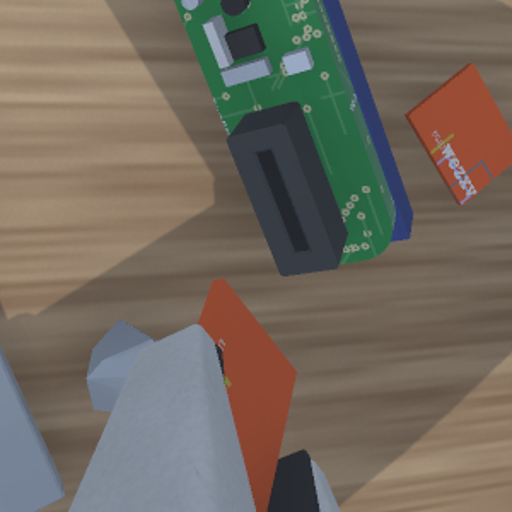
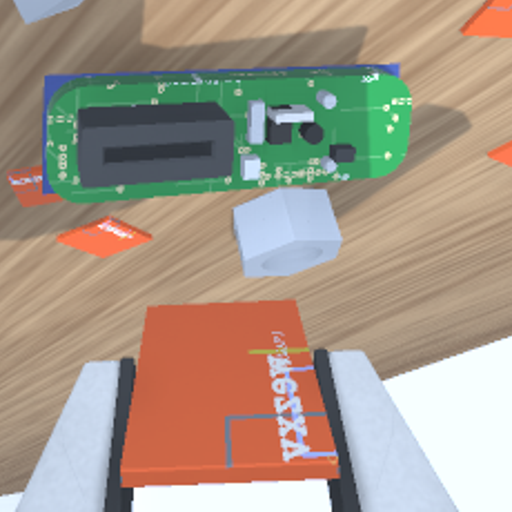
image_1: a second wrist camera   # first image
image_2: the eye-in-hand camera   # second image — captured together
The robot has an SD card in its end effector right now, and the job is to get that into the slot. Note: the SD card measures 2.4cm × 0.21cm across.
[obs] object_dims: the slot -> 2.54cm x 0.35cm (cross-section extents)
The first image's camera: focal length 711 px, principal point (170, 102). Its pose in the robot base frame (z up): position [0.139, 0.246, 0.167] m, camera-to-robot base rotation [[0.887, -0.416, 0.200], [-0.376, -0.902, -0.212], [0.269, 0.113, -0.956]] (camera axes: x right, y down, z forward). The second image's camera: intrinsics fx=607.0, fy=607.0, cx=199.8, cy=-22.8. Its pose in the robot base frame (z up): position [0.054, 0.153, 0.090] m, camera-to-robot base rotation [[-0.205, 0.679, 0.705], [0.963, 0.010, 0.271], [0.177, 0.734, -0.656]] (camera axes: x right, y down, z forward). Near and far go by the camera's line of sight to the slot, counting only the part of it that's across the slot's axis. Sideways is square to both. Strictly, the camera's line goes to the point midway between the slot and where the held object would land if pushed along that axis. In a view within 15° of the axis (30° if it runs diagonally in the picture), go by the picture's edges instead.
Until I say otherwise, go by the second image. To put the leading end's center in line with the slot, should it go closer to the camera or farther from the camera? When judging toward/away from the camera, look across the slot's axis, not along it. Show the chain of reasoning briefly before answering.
The second image: leading end at (221, 308), slot at (160, 153)
The first image: leading end at (256, 326), slot at (282, 203)
Let g be the gap along the axis, d the offset away from the second image's camera, and s the offset to the right in the second image
s ≈ -2.4 mm
In the second image it looks 26.2 mm out along the axis: 0.44 g + 0.9 d + 0.02 s = 26.2
In the first image it looks 19.6 mm out along the axis: 0.53 g - 0.79 d - 0.31 s = 19.6
Solving: g = 45.7 mm, d = 6.8 mm
Answer: Closer

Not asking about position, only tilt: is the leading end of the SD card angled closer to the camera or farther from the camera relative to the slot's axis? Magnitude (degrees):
Farther, 12 degrees

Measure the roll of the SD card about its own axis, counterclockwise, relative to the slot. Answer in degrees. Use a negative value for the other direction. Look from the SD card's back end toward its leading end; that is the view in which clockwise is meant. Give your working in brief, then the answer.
Across its leading end, its midline runs from (147, 311) to (295, 305)
Matched to the slot, that would run from (147, 305) to (295, 310)
So it's rolled about 5° counterclockwise
Answer: 5
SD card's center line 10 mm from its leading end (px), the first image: (241, 382)
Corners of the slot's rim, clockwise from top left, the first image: (255, 154), (270, 150), (309, 251), (294, 253)
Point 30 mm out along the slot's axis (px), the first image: (245, 280)
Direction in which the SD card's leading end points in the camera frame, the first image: [0.32, -0.61, 0.72]
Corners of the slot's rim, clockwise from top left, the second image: (105, 149), (212, 142), (212, 156), (105, 164)
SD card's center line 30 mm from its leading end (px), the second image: (229, 460)
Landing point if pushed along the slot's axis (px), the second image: (162, 182)
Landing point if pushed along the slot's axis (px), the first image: (311, 194)
